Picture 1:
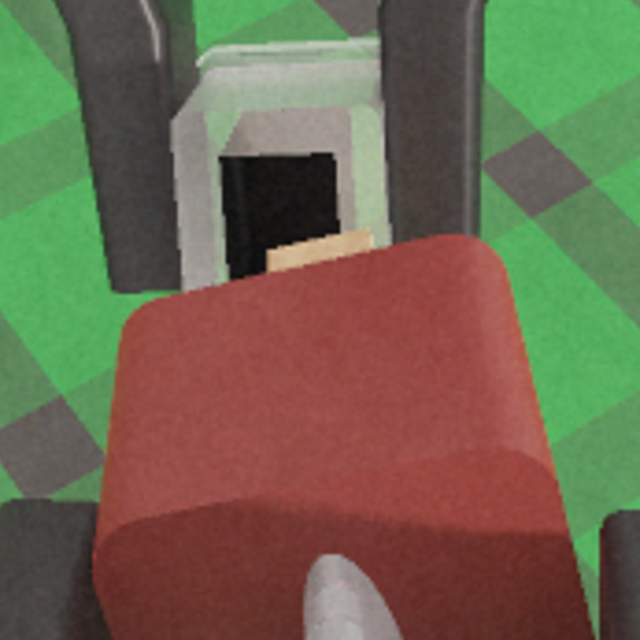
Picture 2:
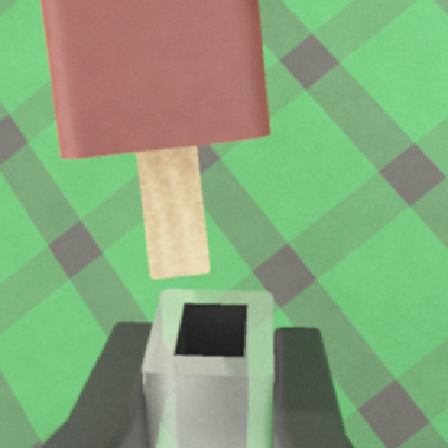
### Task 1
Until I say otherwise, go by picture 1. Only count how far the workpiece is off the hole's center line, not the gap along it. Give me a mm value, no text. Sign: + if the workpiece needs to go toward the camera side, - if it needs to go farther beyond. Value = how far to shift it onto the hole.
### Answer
1.7
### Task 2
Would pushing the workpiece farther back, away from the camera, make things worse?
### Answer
Yes
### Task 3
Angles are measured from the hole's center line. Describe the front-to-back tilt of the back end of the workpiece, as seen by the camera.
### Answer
Leaning away from the camera
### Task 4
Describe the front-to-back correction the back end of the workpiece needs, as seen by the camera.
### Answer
Leaning toward the camera
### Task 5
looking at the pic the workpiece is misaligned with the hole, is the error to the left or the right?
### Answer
to the right
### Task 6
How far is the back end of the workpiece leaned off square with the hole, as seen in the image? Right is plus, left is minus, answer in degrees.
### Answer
9°
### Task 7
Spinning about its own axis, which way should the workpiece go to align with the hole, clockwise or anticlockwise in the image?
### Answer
It should go clockwise.
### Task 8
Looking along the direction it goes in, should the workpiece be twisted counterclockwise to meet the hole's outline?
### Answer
No.
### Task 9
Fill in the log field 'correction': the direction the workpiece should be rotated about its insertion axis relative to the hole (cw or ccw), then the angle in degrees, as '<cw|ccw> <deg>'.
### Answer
cw 10
